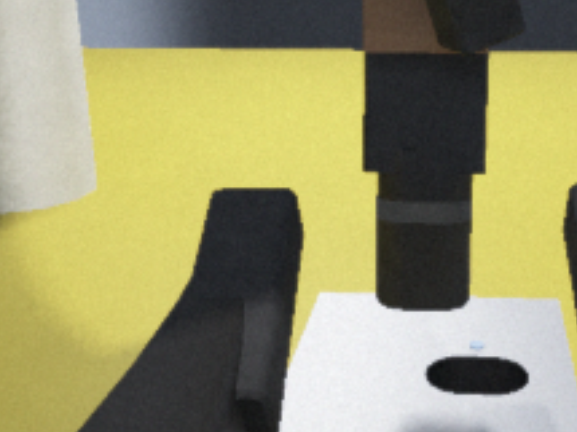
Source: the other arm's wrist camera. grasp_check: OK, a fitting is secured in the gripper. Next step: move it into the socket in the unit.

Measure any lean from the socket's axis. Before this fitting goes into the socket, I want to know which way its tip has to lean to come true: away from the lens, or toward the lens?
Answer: Away from the lens
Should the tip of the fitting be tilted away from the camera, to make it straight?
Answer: Yes
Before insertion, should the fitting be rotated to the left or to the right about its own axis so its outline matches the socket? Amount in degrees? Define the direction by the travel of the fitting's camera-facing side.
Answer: 2 deg left
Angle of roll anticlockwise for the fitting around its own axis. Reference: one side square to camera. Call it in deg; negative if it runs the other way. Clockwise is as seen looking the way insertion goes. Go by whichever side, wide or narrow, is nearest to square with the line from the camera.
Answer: -2
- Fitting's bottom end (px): (422, 301)
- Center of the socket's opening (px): (476, 374)
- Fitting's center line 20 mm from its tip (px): (425, 150)
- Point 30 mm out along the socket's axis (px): (482, 161)
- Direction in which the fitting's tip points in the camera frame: [-0.02, 0.99, 0.17]
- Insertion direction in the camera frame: [-0.01, 0.96, 0.29]
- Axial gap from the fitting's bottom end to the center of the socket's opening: 10.7 mm
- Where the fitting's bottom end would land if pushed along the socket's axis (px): (422, 373)
